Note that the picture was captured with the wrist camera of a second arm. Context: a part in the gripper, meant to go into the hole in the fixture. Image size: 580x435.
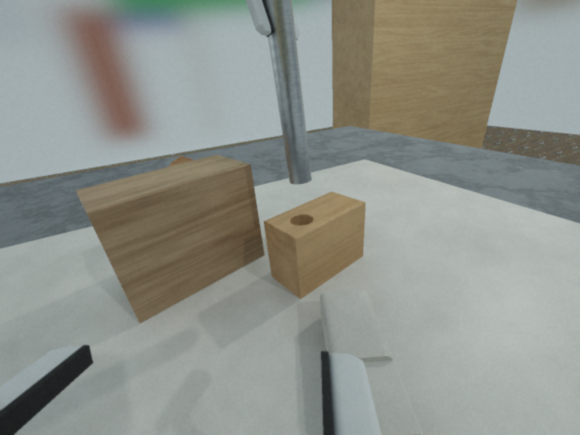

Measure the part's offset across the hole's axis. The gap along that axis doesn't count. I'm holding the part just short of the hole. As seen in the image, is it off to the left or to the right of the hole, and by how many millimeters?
To the right, 1.0 mm
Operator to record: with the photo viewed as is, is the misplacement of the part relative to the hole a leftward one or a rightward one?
Rightward
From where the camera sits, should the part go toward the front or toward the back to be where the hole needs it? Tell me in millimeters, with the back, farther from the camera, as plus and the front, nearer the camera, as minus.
-3.1 mm
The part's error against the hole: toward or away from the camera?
Away
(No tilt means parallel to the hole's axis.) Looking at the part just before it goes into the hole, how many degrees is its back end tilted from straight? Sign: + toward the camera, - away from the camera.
-2°
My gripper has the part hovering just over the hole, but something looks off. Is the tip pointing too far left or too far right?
Too far right.
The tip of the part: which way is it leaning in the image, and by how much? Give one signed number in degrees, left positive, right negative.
-3°
